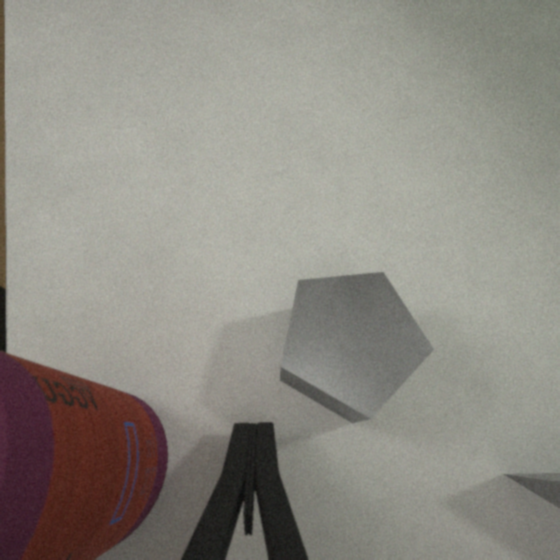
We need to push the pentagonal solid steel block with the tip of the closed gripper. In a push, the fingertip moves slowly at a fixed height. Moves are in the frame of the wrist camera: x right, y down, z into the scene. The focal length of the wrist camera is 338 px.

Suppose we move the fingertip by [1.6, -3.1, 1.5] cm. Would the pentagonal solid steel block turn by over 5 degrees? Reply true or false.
true

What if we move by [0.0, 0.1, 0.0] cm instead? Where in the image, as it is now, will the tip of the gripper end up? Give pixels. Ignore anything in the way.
[253, 433]

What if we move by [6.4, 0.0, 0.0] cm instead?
[399, 431]

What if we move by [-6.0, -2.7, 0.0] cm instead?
[117, 370]

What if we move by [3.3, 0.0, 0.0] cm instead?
[329, 431]
